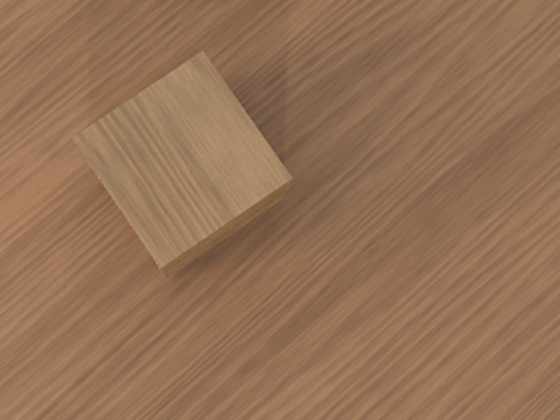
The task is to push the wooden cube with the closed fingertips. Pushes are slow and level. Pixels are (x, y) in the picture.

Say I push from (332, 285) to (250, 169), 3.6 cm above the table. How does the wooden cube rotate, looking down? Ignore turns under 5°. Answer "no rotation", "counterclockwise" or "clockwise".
counterclockwise
